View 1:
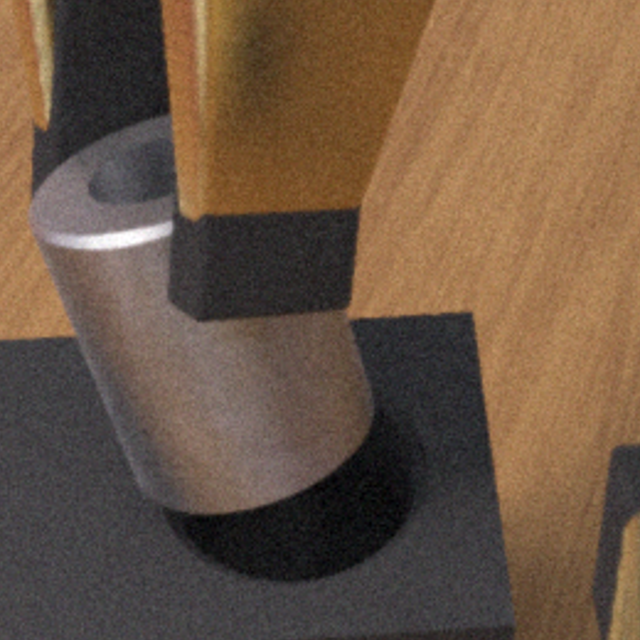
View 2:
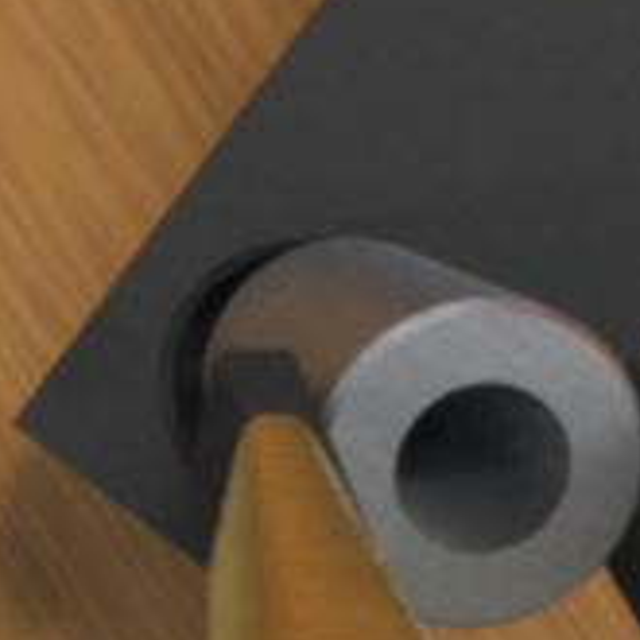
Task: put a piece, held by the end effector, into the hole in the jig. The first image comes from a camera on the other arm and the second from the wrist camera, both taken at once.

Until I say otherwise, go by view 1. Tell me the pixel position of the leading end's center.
[254, 433]
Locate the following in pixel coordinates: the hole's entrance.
[293, 470]
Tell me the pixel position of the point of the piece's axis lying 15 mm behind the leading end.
[207, 305]
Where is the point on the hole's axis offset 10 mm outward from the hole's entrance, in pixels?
[287, 407]
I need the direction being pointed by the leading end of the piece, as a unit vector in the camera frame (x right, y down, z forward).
[0.25, 0.80, 0.55]
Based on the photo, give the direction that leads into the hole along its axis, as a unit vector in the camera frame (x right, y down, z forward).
[0.01, 0.62, 0.78]
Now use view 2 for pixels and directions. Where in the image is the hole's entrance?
[307, 385]
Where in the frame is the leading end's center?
[341, 376]
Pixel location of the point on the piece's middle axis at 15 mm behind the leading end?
[405, 418]
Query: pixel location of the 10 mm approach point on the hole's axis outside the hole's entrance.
[298, 412]
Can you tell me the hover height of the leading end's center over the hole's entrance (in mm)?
4.6 mm
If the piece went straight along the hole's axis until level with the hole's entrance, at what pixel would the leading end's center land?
[344, 364]
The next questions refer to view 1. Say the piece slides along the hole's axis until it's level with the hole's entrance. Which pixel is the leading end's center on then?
[257, 462]
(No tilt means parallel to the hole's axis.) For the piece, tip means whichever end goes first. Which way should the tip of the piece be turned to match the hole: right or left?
Left
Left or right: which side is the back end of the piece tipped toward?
Left
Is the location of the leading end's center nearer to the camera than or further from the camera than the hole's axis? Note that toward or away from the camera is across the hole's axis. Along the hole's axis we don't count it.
further
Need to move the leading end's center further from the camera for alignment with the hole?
no
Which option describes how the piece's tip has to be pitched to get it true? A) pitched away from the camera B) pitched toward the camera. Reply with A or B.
A
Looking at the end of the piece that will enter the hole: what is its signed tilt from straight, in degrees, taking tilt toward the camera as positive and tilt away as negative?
19°
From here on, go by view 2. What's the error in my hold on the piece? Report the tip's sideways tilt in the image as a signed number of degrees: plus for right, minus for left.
-22°
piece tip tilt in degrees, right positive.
-22
